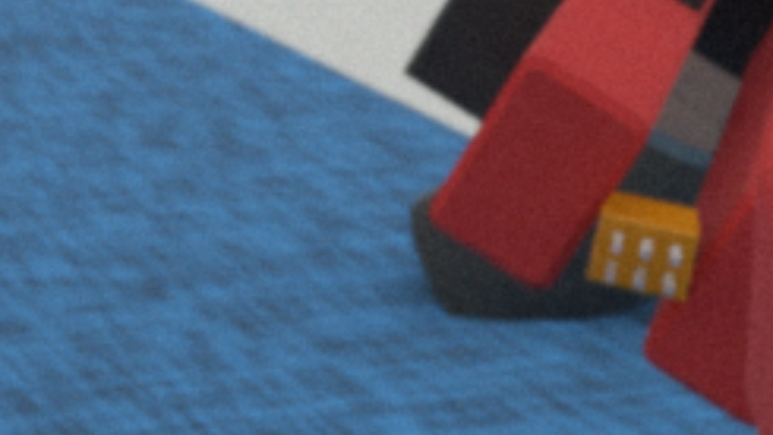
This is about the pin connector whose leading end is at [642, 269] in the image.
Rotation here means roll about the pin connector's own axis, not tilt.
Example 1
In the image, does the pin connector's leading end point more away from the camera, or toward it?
toward
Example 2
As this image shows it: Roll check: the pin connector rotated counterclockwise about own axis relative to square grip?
yes
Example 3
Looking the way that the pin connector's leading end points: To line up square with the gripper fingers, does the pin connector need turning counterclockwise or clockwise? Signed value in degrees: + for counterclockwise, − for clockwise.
20
